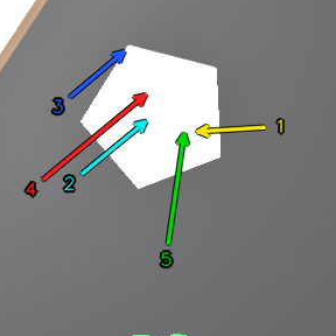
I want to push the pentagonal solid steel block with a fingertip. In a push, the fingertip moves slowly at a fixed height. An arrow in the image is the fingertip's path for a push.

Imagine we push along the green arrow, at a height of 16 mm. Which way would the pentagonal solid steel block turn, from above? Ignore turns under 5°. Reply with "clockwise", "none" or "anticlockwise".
anticlockwise
